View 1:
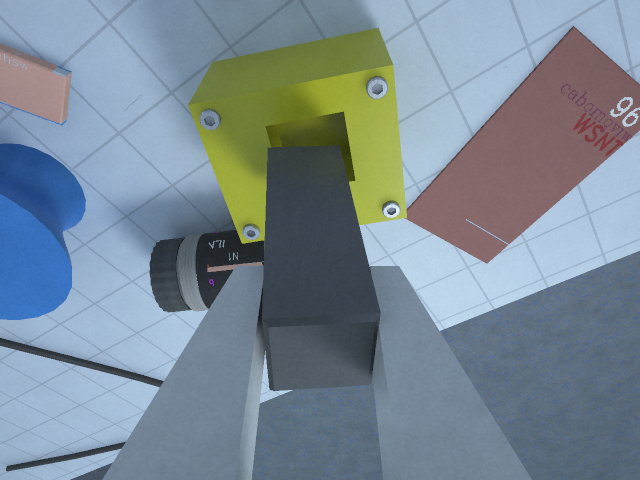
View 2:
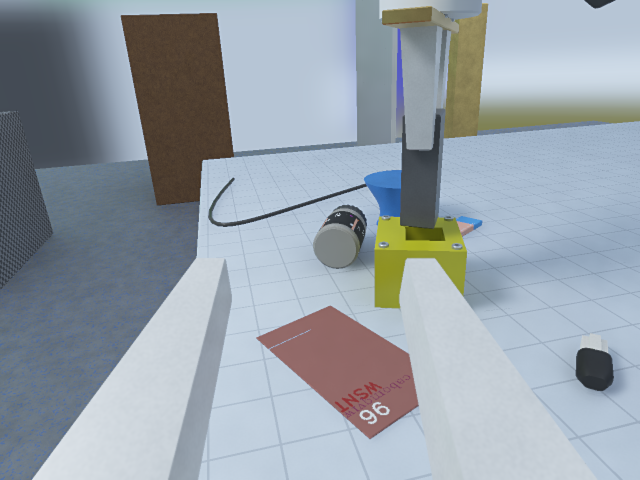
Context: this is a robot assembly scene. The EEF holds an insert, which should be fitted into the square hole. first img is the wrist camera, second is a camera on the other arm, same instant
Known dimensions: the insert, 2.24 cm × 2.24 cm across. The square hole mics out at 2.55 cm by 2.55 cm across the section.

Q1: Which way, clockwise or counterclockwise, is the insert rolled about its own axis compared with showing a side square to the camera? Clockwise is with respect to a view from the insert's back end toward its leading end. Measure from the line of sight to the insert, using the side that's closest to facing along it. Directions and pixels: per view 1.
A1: Clockwise
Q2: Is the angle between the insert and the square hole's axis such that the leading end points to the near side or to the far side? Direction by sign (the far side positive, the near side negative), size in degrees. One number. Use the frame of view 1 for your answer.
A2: 1
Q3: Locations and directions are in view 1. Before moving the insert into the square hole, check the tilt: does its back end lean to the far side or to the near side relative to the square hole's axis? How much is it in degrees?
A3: 1° to the near side
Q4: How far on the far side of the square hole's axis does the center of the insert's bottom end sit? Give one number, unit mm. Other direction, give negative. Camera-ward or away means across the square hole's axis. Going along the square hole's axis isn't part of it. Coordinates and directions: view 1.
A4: 4
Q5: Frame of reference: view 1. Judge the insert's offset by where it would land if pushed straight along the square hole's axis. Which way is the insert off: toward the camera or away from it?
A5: Away from the camera, 4 mm.
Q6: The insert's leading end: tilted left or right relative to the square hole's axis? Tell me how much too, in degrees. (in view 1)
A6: 4° left
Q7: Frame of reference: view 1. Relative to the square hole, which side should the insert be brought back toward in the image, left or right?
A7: Right
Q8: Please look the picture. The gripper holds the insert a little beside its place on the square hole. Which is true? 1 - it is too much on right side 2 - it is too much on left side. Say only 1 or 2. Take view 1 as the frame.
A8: 2
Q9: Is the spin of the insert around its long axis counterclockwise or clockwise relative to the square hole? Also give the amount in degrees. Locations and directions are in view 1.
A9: 11° clockwise
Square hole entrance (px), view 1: x=312, y=154
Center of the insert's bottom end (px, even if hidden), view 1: x=304, y=176
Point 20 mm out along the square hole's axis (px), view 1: x=311, y=186
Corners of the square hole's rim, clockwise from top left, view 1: x=265, y=126, x=343, y=111, x=355, y=180, x=284, y=192
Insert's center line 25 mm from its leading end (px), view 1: x=308, y=220
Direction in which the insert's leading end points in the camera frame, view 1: [-0.08, -0.62, 0.78]
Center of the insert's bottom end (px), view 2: x=419, y=221
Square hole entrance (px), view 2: x=424, y=233
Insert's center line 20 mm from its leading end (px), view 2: x=420, y=193
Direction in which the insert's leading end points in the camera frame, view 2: [0.06, 0.90, 0.44]
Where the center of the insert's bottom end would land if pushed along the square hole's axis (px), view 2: x=419, y=231
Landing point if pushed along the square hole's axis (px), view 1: x=304, y=165
